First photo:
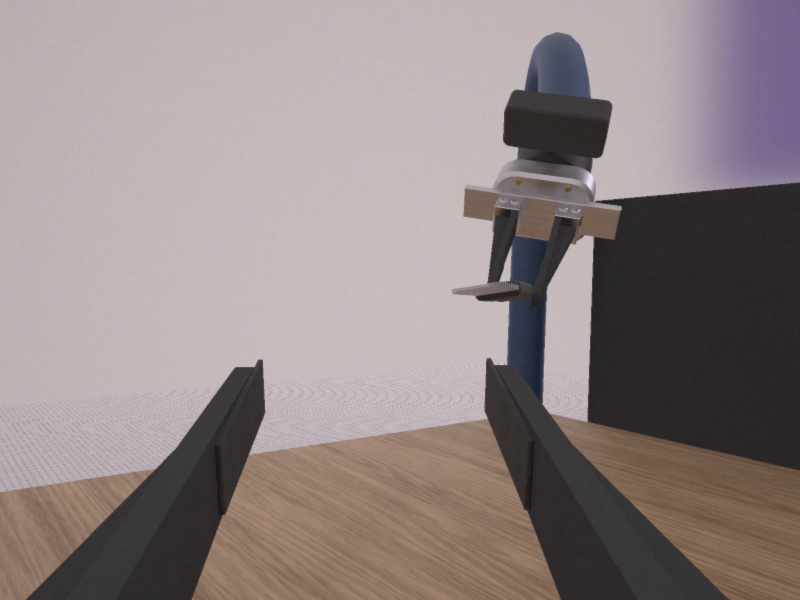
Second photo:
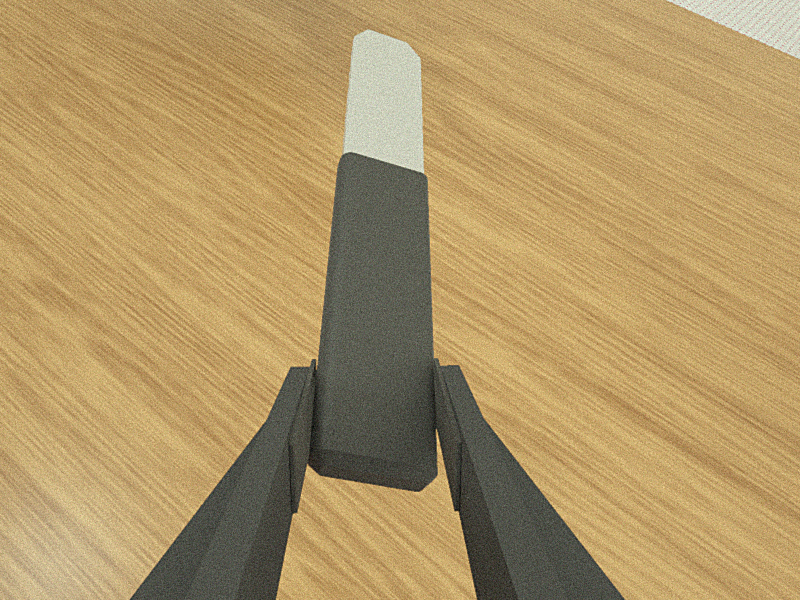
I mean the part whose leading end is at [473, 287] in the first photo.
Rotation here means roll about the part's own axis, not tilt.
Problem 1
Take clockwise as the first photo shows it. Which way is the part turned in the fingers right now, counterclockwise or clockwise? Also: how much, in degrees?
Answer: counterclockwise, 18.6°
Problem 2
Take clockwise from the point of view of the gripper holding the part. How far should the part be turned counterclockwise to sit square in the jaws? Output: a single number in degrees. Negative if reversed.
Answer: 18.6
